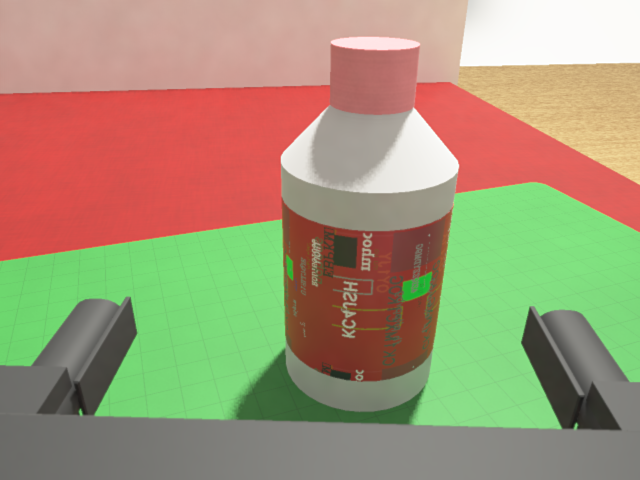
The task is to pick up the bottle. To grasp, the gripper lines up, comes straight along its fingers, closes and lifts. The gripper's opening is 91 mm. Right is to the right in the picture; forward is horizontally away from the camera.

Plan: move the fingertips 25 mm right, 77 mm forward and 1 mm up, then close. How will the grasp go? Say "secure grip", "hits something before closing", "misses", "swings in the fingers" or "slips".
secure grip

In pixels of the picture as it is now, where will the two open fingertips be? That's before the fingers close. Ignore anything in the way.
(268, 187) and (520, 192)

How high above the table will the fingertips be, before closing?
77 mm
